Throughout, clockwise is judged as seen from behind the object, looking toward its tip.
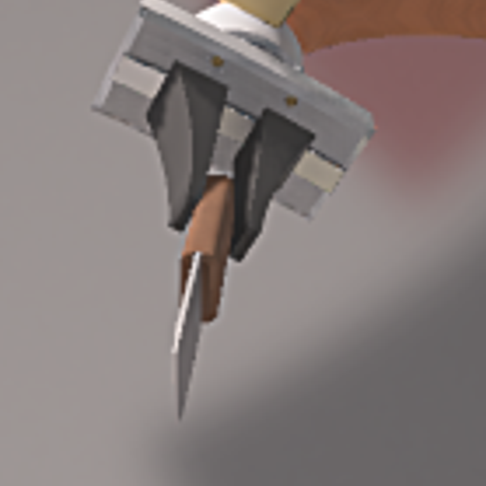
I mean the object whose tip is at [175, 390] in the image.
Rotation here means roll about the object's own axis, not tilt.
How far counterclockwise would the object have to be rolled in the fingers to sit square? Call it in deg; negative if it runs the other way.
28.9
